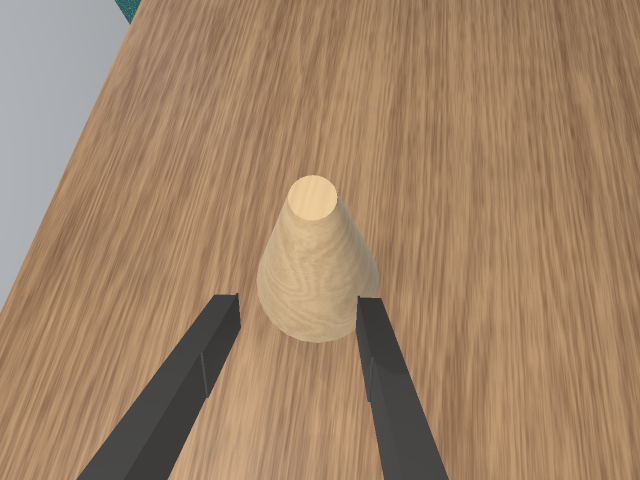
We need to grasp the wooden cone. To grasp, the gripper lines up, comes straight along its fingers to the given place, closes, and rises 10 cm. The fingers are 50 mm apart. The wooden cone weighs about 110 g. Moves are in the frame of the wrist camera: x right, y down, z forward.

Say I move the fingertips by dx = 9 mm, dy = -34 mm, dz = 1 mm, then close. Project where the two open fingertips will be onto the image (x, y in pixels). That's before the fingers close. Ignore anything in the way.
(260, 232) and (376, 234)

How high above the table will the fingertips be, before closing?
55 mm

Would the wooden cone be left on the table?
No.
